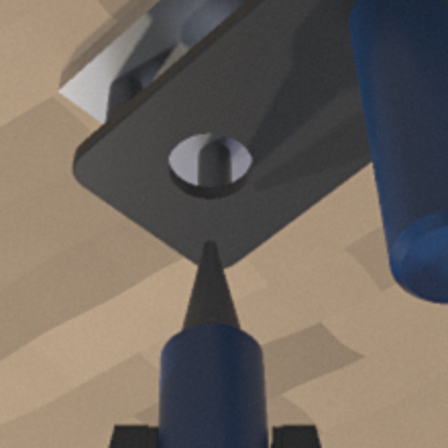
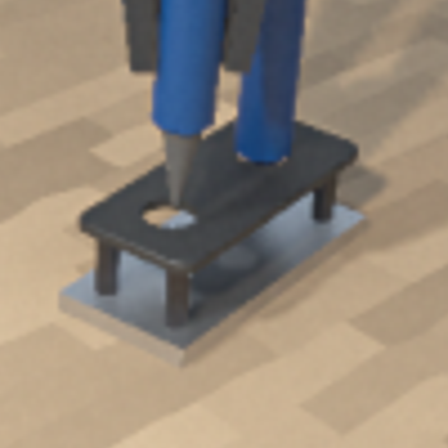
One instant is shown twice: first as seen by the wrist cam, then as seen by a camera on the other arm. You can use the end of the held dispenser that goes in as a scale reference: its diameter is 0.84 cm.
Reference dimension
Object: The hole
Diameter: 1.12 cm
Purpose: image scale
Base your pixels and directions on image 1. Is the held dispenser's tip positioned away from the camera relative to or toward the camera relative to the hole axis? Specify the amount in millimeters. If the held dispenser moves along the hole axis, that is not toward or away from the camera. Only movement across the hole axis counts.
Away, 7.5 mm
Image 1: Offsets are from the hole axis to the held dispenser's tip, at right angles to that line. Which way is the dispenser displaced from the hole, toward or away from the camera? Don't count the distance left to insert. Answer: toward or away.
away
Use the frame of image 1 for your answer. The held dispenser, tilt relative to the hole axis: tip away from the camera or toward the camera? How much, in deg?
0 degrees
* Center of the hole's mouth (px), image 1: [210, 167]
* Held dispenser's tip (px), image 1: [210, 245]
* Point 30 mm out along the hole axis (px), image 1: [209, 348]
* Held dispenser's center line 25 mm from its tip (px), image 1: [212, 406]
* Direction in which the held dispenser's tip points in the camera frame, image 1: [-0.02, -0.51, 0.86]
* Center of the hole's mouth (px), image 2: [169, 212]
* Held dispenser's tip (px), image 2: [175, 203]
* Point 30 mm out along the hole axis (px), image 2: [177, 75]
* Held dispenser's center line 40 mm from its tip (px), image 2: [191, 10]
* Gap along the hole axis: 6.5 mm
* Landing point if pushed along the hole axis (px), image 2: [174, 232]
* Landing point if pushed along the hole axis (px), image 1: [210, 210]
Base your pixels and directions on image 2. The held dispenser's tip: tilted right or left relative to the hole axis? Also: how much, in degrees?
Left, 1 degree
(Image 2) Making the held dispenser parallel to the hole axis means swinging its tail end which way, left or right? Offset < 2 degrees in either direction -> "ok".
ok
